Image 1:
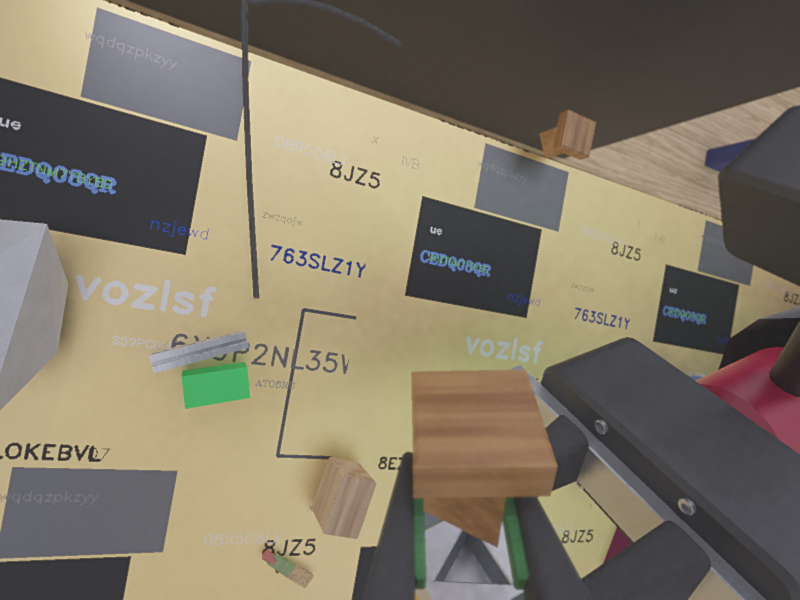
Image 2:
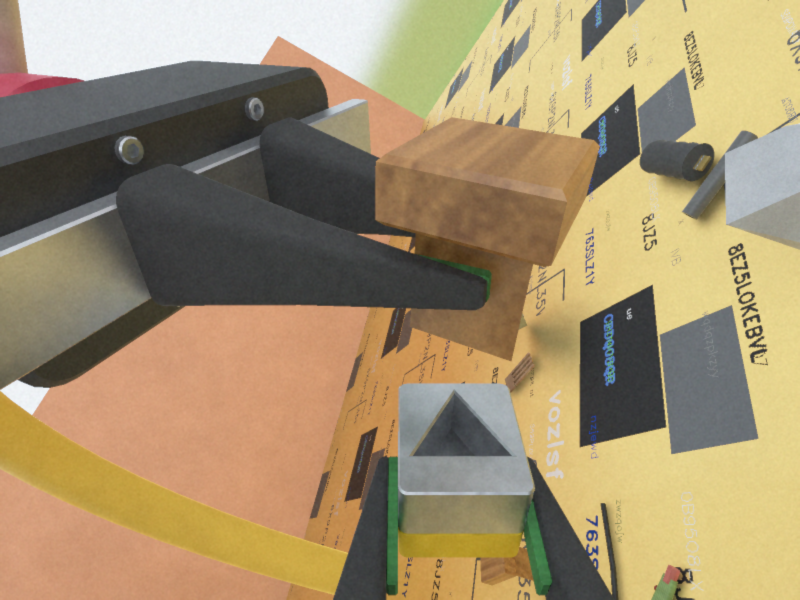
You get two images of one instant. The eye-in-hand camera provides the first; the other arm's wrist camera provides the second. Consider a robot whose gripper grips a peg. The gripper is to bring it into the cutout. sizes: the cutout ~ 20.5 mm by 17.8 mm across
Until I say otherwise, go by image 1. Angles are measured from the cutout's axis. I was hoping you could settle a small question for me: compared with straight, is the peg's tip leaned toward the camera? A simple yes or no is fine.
Yes

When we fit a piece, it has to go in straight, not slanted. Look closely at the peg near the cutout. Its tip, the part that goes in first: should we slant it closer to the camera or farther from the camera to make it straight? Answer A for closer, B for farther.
B

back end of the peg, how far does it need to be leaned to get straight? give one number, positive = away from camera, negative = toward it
-2°

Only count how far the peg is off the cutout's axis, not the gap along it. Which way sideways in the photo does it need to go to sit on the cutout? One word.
right

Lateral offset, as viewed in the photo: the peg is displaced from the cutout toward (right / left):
Left

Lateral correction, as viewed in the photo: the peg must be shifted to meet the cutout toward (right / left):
Right

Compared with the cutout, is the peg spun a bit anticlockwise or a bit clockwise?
clockwise

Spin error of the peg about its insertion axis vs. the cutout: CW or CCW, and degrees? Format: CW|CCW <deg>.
CW 27

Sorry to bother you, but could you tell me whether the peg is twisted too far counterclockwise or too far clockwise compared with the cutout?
Clockwise

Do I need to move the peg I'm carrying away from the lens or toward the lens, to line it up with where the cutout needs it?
I need to move it away from the lens.

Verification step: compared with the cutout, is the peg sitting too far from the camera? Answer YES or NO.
NO

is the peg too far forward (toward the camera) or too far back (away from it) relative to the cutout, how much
too far forward, 1.6 mm
